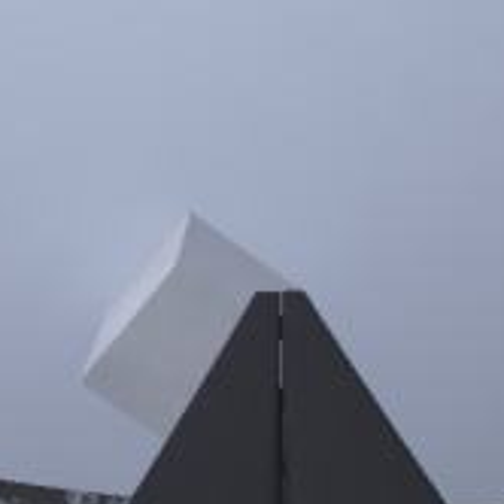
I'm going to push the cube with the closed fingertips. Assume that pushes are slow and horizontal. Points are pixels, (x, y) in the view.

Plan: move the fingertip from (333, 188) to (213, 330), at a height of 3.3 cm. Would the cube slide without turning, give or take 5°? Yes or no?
Yes
